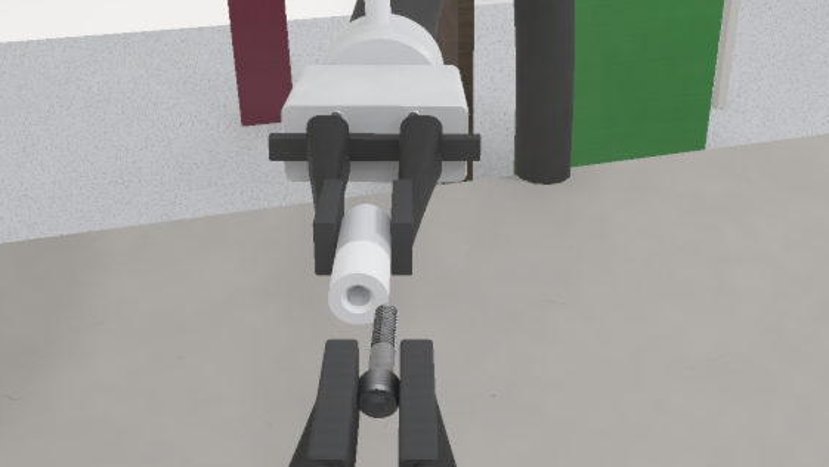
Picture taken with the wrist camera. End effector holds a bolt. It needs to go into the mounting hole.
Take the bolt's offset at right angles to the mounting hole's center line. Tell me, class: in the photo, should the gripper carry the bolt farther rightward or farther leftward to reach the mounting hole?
It should carry it farther leftward.
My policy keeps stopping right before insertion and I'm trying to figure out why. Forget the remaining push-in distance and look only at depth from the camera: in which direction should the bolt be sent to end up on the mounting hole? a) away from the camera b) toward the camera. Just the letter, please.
a
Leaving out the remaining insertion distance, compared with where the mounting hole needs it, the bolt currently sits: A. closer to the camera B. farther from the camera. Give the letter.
A
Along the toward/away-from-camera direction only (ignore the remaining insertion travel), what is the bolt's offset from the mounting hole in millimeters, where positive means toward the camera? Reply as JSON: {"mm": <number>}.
{"mm": 16.4}
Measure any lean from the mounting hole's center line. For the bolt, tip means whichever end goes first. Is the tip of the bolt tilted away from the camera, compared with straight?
No
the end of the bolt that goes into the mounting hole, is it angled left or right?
right
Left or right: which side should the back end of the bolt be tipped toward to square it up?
Right
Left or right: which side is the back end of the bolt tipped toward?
Left
